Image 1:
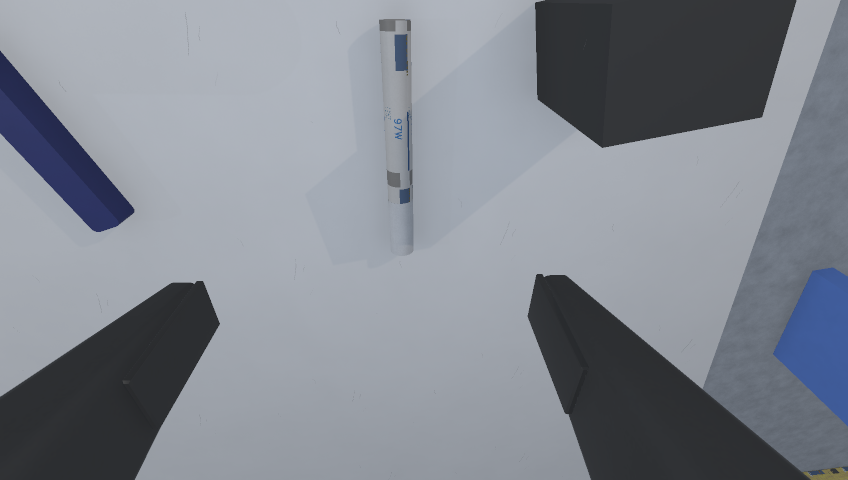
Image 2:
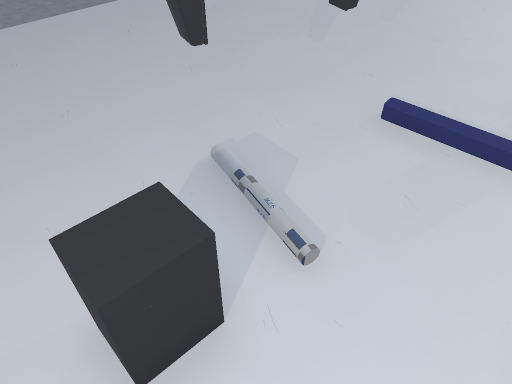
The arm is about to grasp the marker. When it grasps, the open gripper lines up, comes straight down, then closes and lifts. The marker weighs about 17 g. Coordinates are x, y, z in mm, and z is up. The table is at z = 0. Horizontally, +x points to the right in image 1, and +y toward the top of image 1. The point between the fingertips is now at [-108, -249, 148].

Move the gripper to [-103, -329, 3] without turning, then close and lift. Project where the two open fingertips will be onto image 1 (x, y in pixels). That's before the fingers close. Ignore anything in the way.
[341, 248] and [465, 246]

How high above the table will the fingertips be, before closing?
3 mm

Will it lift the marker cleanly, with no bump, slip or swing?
Yes.

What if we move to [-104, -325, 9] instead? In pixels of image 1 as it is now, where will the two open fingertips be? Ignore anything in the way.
[338, 248] and [465, 246]

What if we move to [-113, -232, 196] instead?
[2, 434] and [601, 413]

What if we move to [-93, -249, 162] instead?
[252, 338] and [606, 329]

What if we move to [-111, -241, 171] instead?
[140, 345] and [552, 334]
